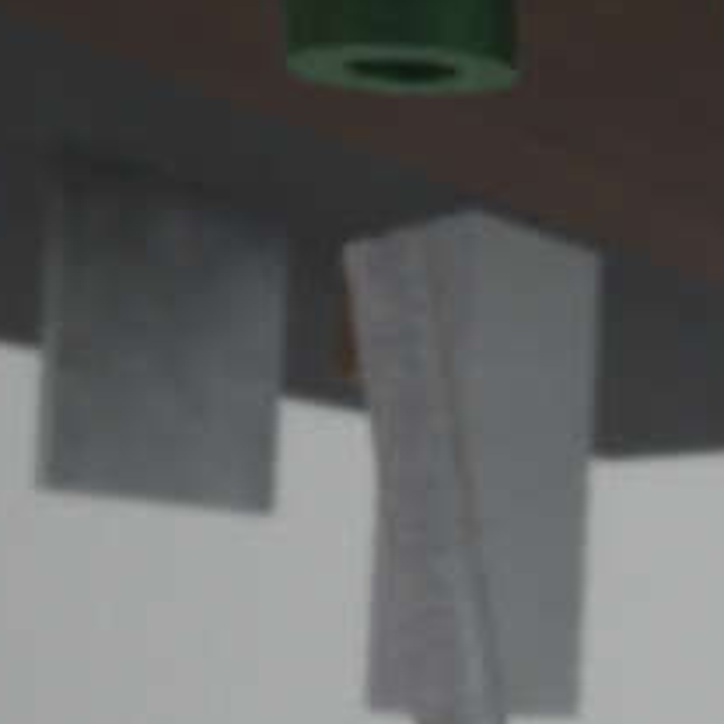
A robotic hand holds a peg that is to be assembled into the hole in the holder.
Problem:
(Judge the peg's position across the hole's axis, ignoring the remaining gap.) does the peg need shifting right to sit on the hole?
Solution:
yes

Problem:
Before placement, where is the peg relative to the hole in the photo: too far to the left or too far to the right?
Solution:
It's too far to the left.

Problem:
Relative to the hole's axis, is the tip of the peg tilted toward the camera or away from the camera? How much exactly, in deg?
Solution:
away, 6°

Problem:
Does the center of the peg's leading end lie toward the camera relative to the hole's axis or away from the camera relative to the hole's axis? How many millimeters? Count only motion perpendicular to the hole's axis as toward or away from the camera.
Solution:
toward, 1 mm
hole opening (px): (403, 71)
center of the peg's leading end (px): (391, 246)
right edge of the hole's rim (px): (461, 74)
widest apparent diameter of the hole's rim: 115 px
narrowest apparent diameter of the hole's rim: 23 px
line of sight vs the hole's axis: 79°
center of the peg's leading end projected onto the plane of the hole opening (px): (382, 66)
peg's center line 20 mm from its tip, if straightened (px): (411, 617)
